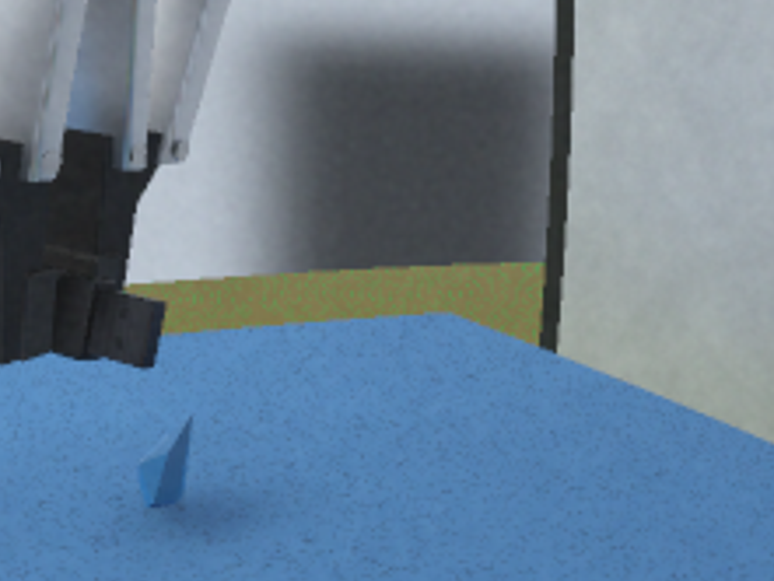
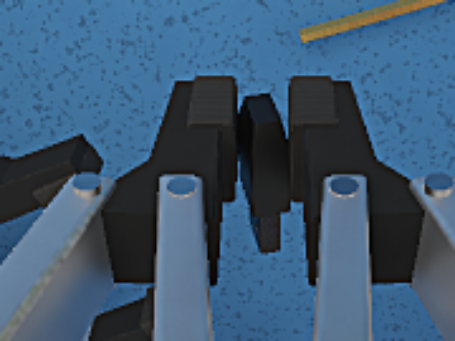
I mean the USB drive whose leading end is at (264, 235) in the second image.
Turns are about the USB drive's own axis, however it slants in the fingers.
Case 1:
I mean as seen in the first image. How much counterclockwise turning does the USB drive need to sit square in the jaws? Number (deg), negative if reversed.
13
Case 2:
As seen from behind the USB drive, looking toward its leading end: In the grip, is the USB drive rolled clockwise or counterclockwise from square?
Counterclockwise
